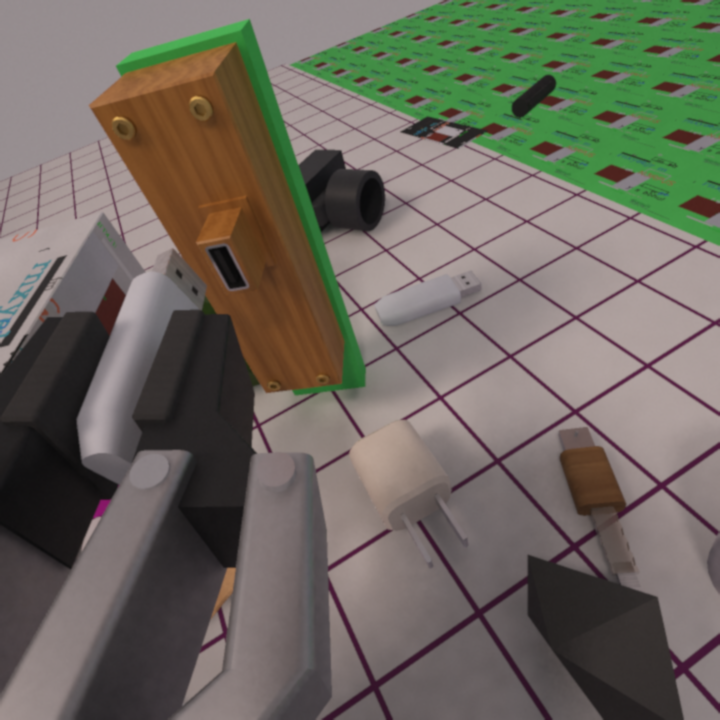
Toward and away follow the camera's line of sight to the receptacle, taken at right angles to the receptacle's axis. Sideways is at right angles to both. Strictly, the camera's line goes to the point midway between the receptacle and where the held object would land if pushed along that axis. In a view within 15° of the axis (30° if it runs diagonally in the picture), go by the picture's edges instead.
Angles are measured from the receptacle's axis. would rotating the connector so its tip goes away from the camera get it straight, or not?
no
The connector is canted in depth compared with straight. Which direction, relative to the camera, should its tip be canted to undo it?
Toward the camera
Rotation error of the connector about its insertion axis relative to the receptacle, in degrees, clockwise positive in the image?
-11
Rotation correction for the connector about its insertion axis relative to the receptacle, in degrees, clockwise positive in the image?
+11
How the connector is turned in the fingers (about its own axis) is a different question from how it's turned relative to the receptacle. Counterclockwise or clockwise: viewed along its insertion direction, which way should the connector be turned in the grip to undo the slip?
It should be turned clockwise in the grip.
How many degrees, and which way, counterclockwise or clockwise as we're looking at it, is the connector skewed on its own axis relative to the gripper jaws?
23 degrees counterclockwise
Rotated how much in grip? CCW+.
+23°
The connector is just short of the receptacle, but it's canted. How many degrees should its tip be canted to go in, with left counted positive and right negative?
-5°
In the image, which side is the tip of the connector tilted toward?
Left
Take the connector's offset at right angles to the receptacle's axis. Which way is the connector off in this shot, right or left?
It's off to the left.
